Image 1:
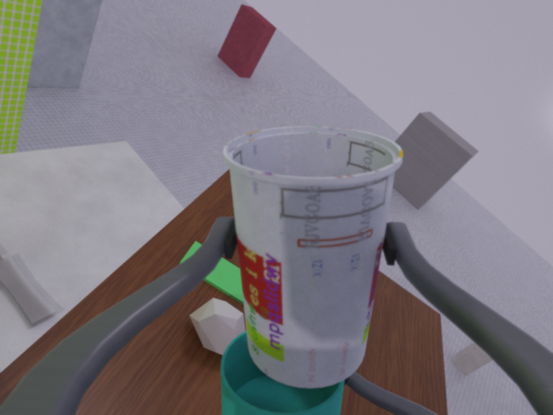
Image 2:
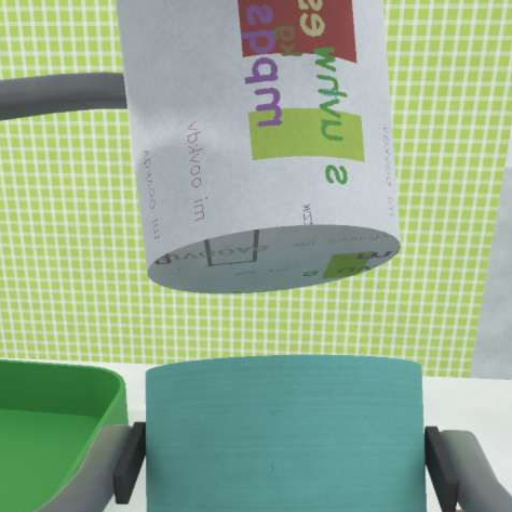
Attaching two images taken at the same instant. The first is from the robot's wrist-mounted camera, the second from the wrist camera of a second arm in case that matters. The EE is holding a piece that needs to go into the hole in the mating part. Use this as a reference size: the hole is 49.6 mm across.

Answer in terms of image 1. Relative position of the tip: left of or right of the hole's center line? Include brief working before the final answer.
Tip at (306,339), hole at (283,362)
Gap along the axis ≈ 18.3 mm
Pushed straight in, it lands at (303,375)
Its miss has a component of 21.1 px right
Scale that way ≈ 2.43 px/mm
Offset = 21.1 / 2.43 = 8.7 mm
Answer: right

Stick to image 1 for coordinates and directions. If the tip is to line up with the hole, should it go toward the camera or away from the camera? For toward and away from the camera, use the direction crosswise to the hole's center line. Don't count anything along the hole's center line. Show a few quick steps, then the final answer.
Image 1: tip at (306,339), hole at (283,362)
Image 2: tip at (272,264), hole at (281,372)
Let g be the gap along the axis, d the offset away from image 1's camera, and s the offset to the right in image 1
s ≈ 8.7 mm
In image 1 it looks 8.9 mm out along the axis: 0.73 g + 0.68 d - 0.02 s = 8.9
In image 2 it looks 19.3 mm out along the axis: 0.99 g - 0.05 d + 0.09 s = 19.3
Solving: g = 18.4 mm, d = -6.4 mm
Answer: away

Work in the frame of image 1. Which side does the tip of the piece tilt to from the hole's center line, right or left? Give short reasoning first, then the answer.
Tip at (306,339)
50 mm back along its center line: (309,225)
If it were straight, that would be at (314,221)
The difference has a component of 5.3 px left
At about 2.98 px/mm, that's 5.3 / 2.98 = 1.8 mm
Its back end leans asin(1.8 / 50) = 2° that way, so its tip points right
Answer: right

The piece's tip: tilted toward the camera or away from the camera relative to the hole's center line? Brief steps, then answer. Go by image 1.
If it were straight, the piece would be seen about 50° from end-on
It's seen about 46° from end-on
Its back end leans 50 - 46 = 4° toward the camera, so its tip points away from the camera
Answer: away
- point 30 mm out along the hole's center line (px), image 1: (285,302)
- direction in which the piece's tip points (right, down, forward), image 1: [0.01, 0.90, 0.43]
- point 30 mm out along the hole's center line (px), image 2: (278,219)
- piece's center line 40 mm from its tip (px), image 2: (251,52)
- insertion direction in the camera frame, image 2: [0.01, 1.00, -0.08]
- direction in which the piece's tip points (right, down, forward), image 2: [0.09, 0.99, -0.09]
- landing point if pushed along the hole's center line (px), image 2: (274,366)
